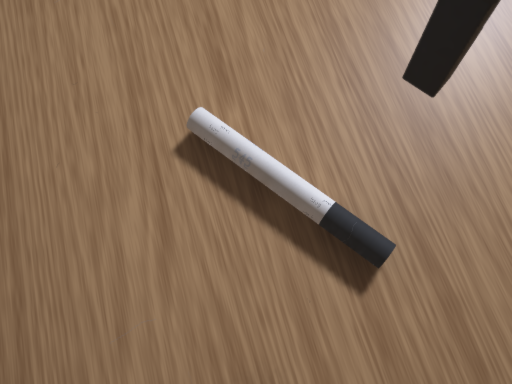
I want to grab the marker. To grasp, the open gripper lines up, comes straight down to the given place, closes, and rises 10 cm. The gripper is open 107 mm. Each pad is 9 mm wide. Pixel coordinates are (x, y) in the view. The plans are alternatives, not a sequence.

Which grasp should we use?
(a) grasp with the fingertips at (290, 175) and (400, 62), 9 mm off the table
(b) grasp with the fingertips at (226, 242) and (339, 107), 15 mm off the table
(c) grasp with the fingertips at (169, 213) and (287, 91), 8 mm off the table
(c)

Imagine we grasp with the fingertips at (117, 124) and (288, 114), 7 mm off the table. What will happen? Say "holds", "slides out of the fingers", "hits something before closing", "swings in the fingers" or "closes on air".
slides out of the fingers

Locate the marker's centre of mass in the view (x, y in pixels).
(285, 183)

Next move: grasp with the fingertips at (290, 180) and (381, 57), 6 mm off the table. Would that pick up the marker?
No.

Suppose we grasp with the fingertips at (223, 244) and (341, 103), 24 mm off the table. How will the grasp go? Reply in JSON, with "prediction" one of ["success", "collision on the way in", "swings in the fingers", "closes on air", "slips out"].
{"prediction": "closes on air"}

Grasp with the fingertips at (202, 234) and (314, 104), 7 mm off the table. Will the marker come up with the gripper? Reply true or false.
true
